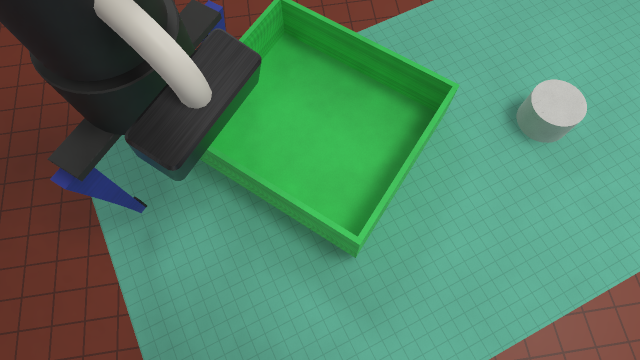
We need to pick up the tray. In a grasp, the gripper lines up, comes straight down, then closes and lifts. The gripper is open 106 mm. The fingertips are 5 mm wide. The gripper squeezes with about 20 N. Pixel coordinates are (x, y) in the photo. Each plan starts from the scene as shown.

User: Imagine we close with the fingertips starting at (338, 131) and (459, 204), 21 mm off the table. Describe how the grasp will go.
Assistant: It's held firmly, and lifts cleanly.

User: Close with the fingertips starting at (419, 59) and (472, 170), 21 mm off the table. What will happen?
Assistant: It slips out as the fingers close.

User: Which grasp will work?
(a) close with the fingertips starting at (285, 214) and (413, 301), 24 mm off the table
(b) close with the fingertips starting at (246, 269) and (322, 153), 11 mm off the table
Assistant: (b)

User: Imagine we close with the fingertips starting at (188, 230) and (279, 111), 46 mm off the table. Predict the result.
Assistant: The fingers miss it, and close on air.

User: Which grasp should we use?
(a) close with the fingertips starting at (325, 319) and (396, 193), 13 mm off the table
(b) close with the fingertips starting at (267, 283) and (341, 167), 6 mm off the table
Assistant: (b)

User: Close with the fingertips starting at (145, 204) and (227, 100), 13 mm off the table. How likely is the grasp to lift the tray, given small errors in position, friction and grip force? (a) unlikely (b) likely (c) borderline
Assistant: c

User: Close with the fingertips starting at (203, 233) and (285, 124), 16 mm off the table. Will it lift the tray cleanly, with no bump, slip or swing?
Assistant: Yes.
